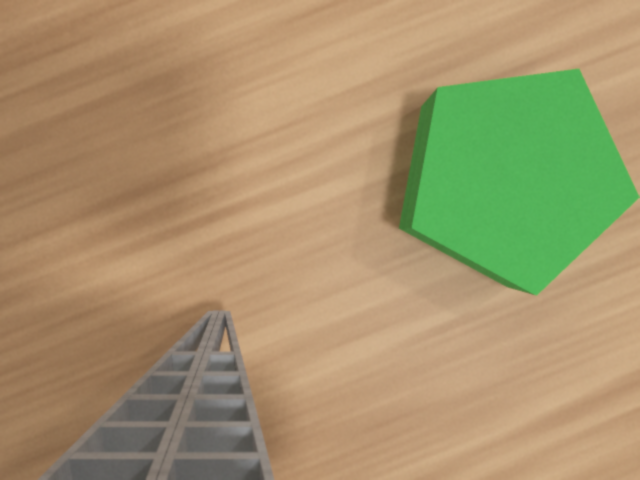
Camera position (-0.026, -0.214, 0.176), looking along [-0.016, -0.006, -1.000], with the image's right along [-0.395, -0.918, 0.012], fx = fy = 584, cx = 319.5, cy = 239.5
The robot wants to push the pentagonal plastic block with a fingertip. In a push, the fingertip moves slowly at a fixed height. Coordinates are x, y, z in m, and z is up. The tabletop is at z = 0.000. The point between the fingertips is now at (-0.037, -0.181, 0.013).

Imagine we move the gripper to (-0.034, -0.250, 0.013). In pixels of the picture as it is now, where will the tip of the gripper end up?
(443, 209)

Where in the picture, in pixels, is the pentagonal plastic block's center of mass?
(506, 179)

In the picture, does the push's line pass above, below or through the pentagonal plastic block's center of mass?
Through it

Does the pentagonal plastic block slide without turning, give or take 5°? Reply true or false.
true

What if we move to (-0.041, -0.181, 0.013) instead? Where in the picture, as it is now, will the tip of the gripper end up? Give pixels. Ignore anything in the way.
(224, 329)
